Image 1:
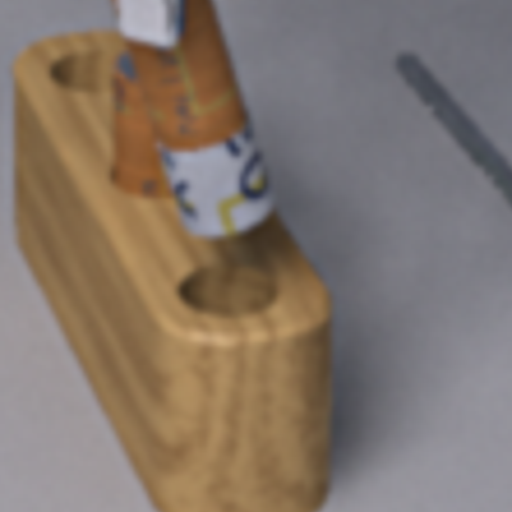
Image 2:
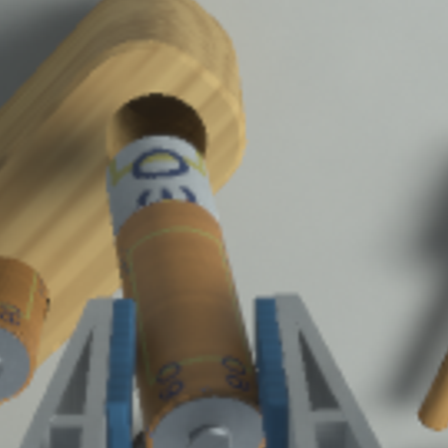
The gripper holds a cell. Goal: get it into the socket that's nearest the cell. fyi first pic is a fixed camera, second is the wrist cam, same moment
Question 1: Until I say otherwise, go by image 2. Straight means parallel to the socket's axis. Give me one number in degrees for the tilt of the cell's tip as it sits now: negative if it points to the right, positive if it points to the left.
+8°
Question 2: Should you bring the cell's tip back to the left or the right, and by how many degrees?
The right, 8°
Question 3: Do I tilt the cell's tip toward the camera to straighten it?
No.
